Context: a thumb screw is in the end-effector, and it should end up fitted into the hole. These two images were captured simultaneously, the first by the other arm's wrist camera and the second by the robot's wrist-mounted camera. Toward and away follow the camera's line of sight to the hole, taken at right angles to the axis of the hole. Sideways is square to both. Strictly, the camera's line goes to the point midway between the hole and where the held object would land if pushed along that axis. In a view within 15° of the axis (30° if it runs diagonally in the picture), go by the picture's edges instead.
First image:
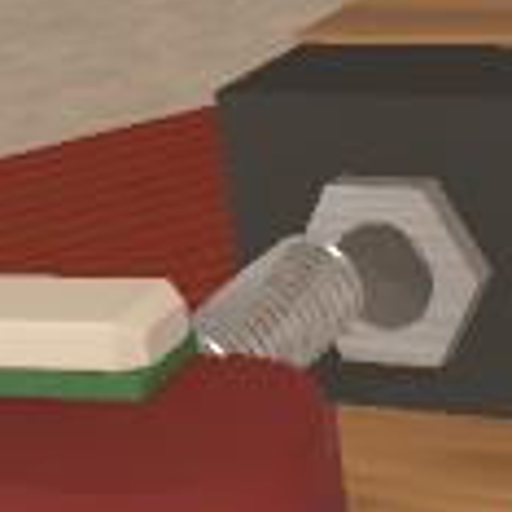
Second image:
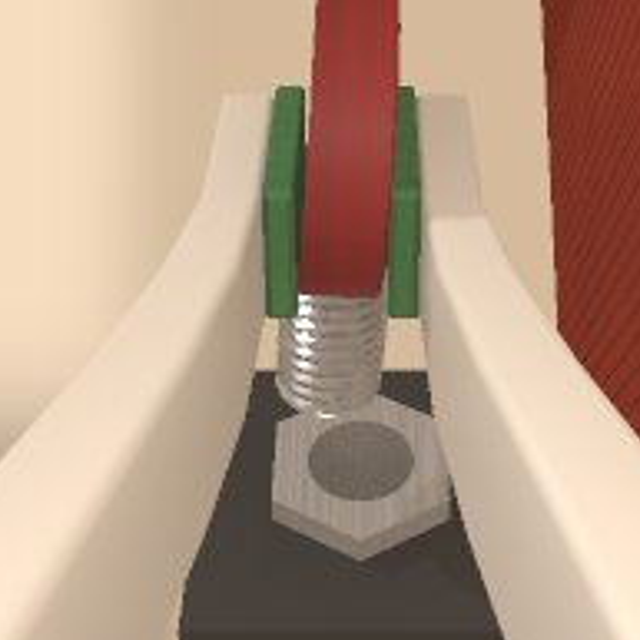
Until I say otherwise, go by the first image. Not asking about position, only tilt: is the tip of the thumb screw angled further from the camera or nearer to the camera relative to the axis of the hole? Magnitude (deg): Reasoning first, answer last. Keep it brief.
If it were straight, the thumb screw would be seen about 36° from end-on
It's seen about 39° from end-on
Its rear end leans 39 - 36 = 3° further from the camera, so its tip points nearer to the camera
So: 3 degrees nearer
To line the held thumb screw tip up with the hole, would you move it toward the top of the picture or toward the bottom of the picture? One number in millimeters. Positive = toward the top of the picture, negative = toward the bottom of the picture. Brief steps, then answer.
Tip at [316, 285], hole at [382, 276]
Gap along the axis ≈ 10.9 mm
Pushed straight in, it lands at [374, 244]
Its miss has a component of 30.4 px toward the top of the picture
Scale that way ≈ 11.0 px/mm
Offset = 30.4 / 11.0 = 2.8 mm
So: -2.8
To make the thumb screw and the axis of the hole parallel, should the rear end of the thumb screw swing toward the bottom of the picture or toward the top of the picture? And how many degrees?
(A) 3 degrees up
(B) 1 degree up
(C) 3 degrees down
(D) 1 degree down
A
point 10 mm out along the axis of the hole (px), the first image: [329, 314]
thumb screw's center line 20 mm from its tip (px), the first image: [197, 381]
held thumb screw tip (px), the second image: [328, 382]
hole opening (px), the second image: [361, 459]
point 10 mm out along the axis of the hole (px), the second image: [360, 385]
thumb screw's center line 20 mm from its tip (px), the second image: [340, 215]
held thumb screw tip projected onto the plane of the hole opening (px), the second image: [330, 463]
